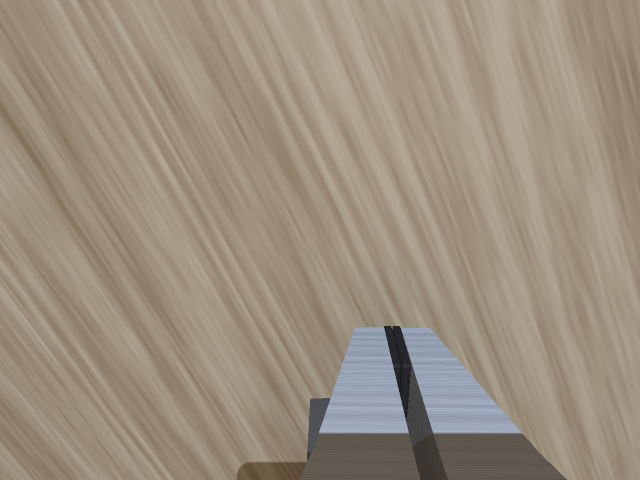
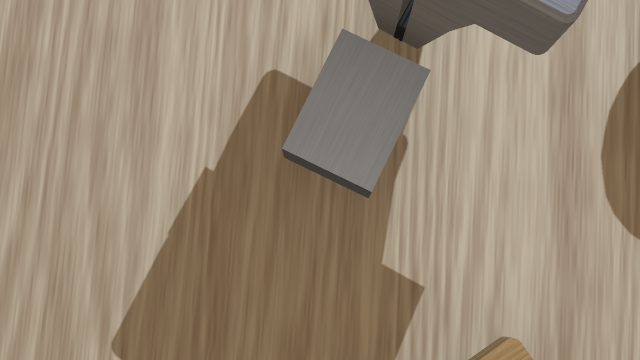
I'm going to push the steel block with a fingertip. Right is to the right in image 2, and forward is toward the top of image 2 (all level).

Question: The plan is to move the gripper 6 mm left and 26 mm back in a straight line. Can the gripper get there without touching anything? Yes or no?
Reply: No
